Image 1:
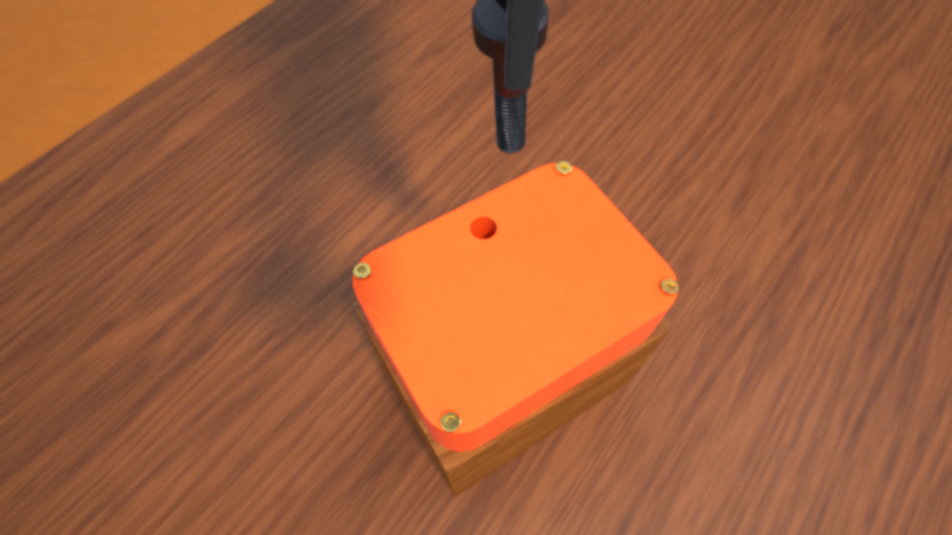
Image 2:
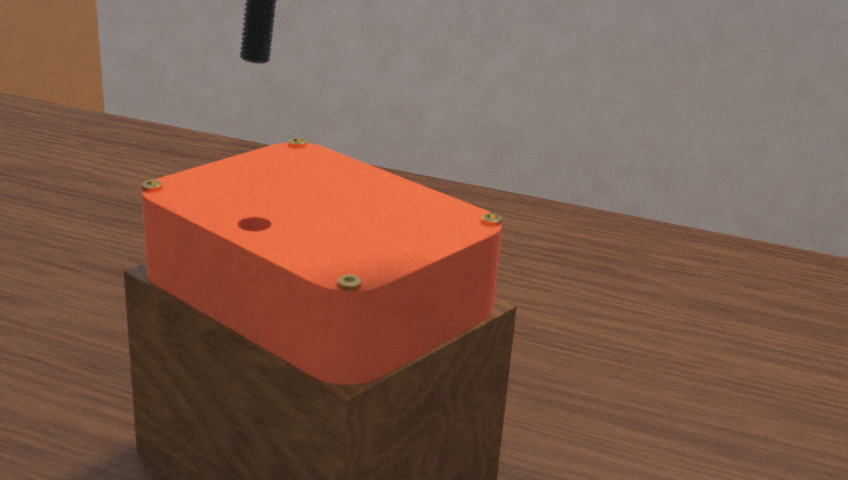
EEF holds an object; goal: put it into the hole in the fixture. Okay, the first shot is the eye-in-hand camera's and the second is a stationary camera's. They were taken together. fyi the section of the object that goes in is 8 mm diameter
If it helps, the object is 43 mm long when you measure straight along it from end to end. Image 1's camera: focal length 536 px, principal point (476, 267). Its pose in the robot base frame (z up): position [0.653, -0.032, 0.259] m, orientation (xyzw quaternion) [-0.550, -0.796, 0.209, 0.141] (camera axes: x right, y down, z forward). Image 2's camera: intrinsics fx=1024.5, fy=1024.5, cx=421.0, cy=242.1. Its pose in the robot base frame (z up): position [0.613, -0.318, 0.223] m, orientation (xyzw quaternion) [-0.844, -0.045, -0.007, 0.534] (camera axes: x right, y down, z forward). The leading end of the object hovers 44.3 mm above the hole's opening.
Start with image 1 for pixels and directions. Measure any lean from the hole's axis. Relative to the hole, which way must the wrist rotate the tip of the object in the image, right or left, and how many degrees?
Left, 3 degrees

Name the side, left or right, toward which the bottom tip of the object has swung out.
right

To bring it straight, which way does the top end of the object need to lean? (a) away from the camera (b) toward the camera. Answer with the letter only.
a

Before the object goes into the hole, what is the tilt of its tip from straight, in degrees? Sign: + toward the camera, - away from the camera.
-6°

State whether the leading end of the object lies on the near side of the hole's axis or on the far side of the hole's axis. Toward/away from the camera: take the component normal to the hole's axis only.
near side

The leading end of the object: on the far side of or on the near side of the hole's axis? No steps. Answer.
near side

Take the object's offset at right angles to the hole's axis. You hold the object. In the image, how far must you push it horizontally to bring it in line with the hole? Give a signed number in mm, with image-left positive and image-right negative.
+7.1 mm

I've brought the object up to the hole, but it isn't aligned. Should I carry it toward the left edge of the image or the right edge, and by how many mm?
The left edge, 7.1 mm
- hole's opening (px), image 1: (483, 227)
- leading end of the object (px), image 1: (510, 142)
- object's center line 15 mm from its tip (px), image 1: (510, 104)
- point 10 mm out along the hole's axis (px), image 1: (483, 211)
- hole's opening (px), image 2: (254, 224)
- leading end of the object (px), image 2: (254, 58)
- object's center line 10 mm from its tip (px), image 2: (258, 21)
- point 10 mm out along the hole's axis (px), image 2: (254, 190)
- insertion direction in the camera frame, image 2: [-0.06, 0.90, 0.43]
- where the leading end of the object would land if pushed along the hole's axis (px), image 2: (256, 213)
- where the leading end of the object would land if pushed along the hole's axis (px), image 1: (504, 231)

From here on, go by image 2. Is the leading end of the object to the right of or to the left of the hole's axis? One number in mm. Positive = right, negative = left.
0.6
